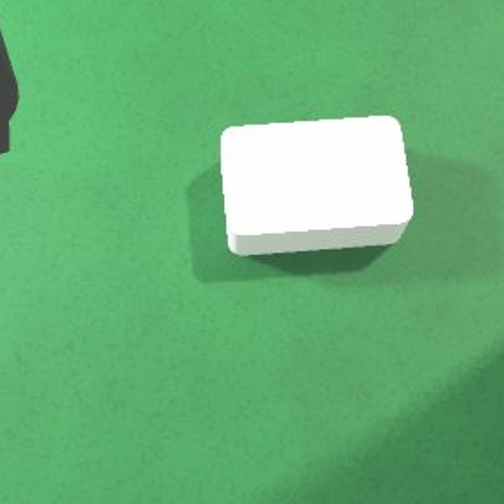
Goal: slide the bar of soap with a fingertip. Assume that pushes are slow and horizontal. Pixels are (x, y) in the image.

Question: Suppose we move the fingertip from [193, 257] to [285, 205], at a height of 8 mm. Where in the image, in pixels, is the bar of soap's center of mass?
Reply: [313, 186]

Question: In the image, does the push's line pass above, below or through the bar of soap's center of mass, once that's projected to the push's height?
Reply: Through it

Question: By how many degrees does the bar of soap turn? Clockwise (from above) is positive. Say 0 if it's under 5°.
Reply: 0
